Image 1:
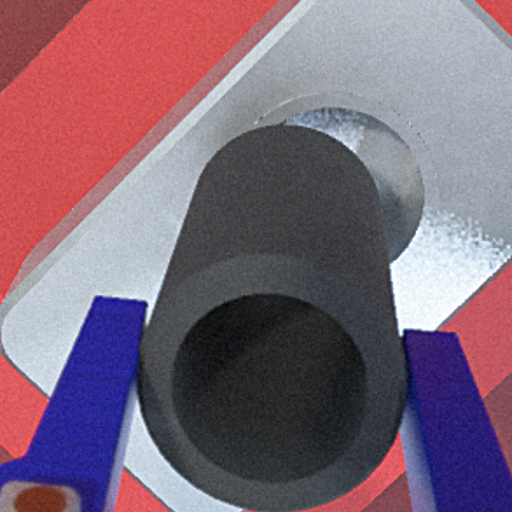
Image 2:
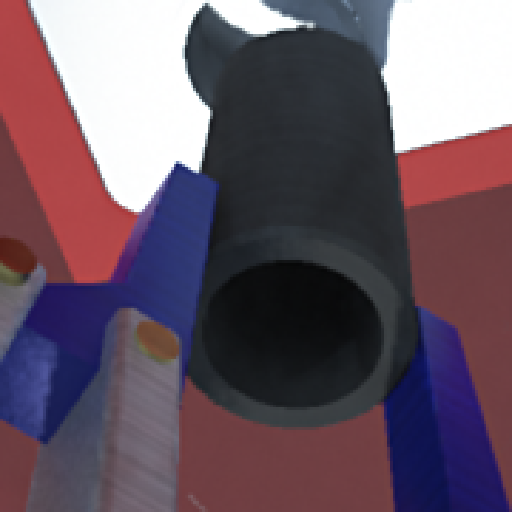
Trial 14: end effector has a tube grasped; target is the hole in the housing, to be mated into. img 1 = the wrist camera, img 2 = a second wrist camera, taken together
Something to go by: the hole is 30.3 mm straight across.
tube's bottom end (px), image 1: (286, 218)
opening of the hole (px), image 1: (332, 196)
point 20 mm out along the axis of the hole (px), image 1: (339, 241)
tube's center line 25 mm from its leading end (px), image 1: (279, 280)
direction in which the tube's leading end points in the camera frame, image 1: [0.09, -0.11, 0.99]
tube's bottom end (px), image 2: (301, 106)
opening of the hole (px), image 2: (266, 58)
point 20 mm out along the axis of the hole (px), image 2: (255, 111)
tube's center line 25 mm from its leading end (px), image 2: (298, 191)
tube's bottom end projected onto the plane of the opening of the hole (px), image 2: (304, 78)
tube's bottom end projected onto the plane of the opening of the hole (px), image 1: (285, 195)
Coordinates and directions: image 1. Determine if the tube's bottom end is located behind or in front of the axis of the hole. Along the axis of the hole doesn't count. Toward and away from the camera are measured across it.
in front
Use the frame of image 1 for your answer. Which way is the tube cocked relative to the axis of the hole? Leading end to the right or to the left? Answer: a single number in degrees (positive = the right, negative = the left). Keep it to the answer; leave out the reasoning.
3
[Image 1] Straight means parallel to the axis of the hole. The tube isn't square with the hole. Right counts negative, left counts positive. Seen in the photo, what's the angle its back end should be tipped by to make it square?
-3°
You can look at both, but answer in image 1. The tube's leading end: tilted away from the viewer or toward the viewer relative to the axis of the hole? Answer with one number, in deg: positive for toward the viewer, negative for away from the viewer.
-1
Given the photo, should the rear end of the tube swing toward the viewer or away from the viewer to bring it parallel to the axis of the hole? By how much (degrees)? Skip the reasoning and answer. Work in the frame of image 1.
1° away
